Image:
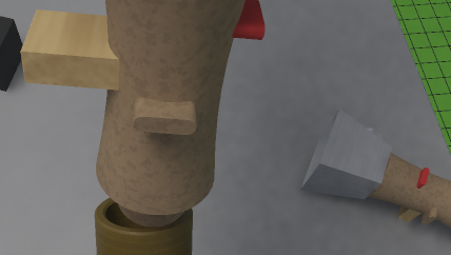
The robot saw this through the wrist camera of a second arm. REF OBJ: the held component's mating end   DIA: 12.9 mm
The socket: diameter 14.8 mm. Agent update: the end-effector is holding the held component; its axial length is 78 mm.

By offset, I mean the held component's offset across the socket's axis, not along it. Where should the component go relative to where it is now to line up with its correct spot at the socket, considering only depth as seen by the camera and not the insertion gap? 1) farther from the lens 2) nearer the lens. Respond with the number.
1

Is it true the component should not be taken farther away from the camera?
No

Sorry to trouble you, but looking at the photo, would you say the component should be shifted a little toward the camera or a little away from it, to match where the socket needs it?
away

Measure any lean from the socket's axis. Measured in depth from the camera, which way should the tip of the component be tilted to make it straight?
Toward the camera

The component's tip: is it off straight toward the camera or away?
Away, by 25°.

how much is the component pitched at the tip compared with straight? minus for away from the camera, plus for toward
-25°

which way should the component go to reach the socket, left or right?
left

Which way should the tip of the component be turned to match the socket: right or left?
Right
